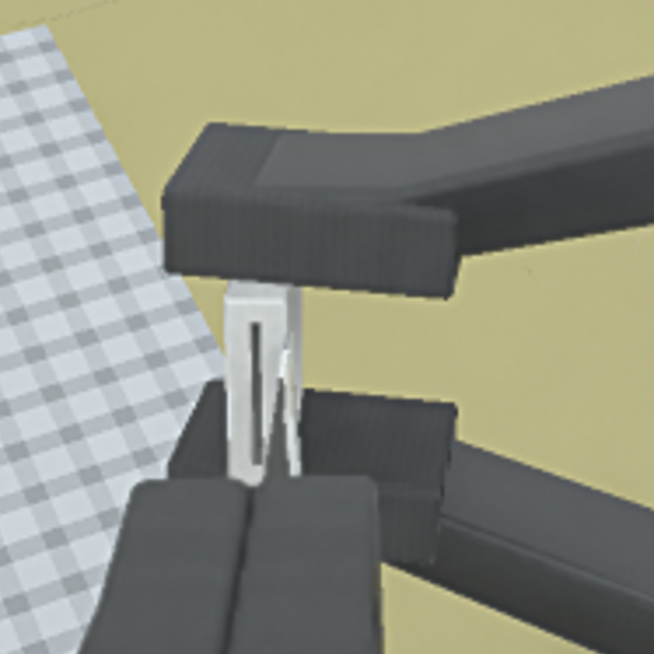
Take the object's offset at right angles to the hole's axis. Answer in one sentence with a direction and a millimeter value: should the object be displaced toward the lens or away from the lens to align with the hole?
It should be displaced 0.7 mm away from the lens.
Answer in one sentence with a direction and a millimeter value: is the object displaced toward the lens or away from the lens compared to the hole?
It is displaced 0.7 mm toward the lens.
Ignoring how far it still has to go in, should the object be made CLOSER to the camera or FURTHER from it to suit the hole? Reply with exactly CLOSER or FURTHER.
FURTHER
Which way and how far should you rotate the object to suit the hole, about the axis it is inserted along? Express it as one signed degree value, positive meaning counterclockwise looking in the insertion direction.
-2.5°
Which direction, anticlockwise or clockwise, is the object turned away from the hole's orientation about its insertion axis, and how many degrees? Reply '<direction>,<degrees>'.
anticlockwise,2.5
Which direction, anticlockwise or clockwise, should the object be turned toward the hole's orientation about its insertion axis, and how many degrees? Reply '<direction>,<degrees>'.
clockwise,2.5
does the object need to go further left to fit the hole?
yes
